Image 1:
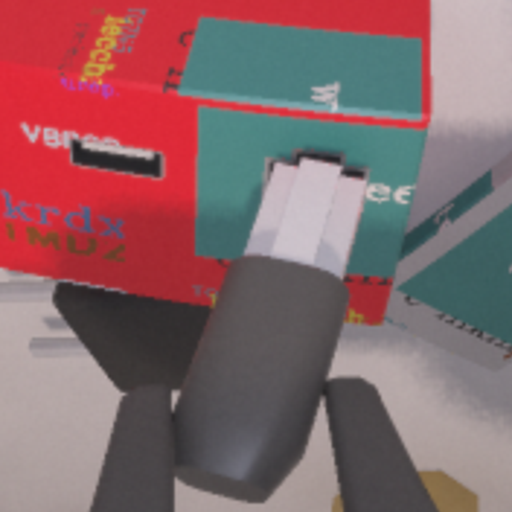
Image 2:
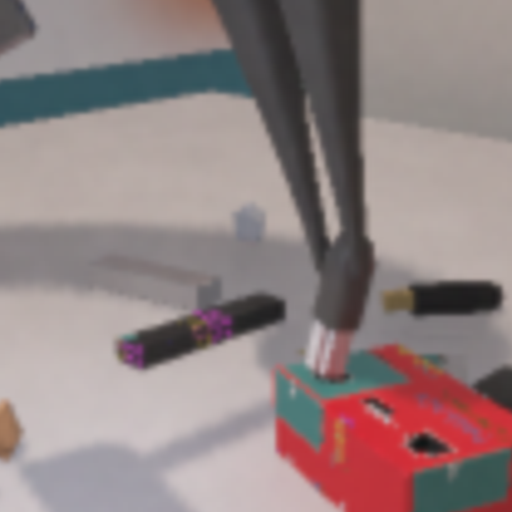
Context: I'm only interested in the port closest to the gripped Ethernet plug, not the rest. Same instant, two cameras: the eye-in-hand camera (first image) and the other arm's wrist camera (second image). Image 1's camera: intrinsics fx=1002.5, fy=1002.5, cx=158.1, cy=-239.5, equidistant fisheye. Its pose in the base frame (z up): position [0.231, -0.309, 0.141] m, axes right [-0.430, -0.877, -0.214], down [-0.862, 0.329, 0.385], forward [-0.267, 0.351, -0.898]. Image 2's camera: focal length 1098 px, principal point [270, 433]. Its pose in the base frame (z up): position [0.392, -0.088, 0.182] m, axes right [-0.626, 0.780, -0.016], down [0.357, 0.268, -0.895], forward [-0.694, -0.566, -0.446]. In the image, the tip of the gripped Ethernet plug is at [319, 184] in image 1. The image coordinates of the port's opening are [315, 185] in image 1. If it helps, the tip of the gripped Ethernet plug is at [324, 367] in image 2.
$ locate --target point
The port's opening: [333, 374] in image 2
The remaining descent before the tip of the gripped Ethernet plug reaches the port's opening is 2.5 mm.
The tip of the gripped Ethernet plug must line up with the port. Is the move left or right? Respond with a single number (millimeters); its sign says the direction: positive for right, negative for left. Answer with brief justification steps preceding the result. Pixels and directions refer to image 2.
Tip at [324, 367], port at [333, 374]
Gap along the axis ≈ 2.5 mm
Pushed straight in, it lands at [324, 375]
Its miss has a component of 9.3 px left
Scale that way ≈ 3.29 px/mm
Offset = 9.3 / 3.29 = 2.8 mm
=> 2.8
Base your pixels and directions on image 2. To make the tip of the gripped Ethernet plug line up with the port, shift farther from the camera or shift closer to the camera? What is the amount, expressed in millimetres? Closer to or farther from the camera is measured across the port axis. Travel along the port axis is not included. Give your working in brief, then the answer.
Image 2: tip at [324, 367], port at [333, 374]
Image 1: tip at [319, 184], port at [315, 185]
Let g be the gap along the axis, d the offset away from image 2's camera, and s the offset to the right in image 2
s ≈ -2.8 mm
In image 2 it looks 2.0 mm out along the axis: 0.92 g + 0.4 d = 2.0
In image 1 it looks 0.6 mm across the axis (right is positive): 0.88 d - 0.48 s = 0.6
Solving: g = 2.5 mm, d = -0.8 mm
=> 0.8 mm farther
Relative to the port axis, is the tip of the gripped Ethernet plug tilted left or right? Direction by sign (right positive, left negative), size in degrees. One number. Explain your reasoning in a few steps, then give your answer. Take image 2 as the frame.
Tip at [324, 367]
30 mm back along its center line: [346, 275]
If it were straight, that would be at [325, 272]
The difference has a component of 21.7 px right
At about 3.45 px/mm, that's 21.7 / 3.45 = 6.3 mm
Its rear end leans asin(6.3 / 30) = 12° that way, so its tip points left
=> -12
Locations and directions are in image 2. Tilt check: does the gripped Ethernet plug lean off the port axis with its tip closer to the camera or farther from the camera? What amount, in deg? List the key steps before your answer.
If it were straight, the gripped Ethernet plug would be seen about 67° from end-on
It's seen about 65° from end-on
Its rear end leans 67 - 65 = 2° closer to the camera, so its tip points farther from the camera
=> 2 deg farther
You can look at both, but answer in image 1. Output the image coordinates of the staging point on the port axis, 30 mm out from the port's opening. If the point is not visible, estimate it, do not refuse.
[286, 375]
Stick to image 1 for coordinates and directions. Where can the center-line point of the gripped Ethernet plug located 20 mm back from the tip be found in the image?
[277, 319]
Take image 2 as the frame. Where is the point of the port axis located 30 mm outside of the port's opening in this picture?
[334, 279]
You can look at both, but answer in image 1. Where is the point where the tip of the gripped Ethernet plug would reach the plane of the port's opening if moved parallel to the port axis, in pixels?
[321, 170]
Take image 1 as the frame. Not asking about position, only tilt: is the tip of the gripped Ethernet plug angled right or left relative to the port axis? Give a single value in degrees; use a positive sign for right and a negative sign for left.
8
